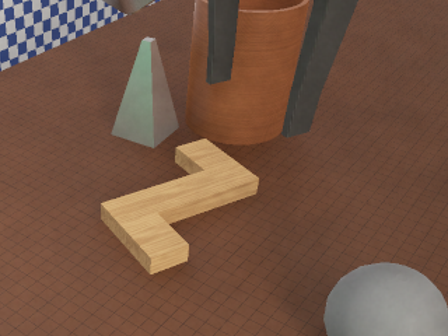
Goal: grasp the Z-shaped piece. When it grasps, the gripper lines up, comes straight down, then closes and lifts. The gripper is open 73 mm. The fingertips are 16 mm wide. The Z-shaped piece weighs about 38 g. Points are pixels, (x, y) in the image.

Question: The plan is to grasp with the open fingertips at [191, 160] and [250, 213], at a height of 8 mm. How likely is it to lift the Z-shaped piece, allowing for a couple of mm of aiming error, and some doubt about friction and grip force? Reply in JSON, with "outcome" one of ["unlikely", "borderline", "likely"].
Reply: {"outcome": "unlikely"}
